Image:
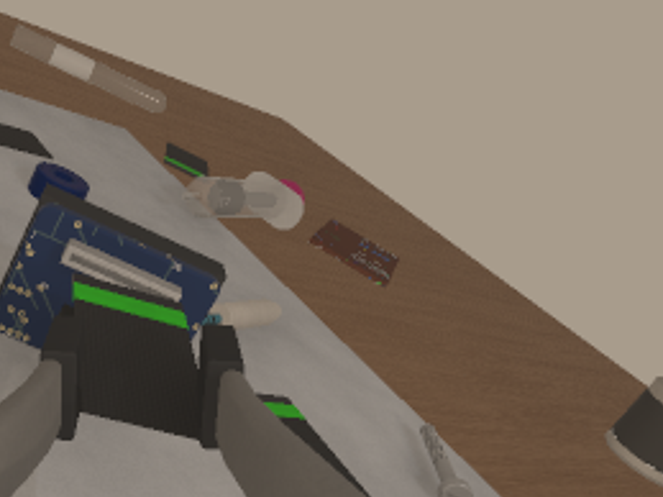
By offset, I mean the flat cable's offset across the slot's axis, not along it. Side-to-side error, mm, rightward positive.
1.5 mm
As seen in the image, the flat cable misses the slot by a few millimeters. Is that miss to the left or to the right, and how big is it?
To the right, 1.5 mm
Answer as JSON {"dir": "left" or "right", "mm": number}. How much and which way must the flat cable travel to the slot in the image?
{"dir": "left", "mm": 1.5}
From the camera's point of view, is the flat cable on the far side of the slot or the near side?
The near side
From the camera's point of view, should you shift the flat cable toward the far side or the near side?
The far side
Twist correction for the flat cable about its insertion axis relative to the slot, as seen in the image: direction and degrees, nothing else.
clockwise 5°
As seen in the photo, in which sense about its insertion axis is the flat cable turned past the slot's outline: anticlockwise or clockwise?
anticlockwise
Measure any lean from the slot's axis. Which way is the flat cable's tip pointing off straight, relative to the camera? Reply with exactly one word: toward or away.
toward
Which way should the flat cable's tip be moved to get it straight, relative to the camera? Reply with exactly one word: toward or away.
away
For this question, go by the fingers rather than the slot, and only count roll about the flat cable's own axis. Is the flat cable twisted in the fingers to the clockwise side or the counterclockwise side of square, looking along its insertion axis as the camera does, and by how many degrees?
the clockwise side, 19 degrees
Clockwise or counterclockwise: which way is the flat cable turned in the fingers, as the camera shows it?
clockwise
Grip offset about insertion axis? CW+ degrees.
+19°
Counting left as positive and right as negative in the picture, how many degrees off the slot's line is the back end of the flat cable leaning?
-6°
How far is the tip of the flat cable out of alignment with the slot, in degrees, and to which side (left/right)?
6 degrees, left
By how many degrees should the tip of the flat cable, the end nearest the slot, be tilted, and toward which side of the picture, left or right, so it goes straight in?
6° to the right
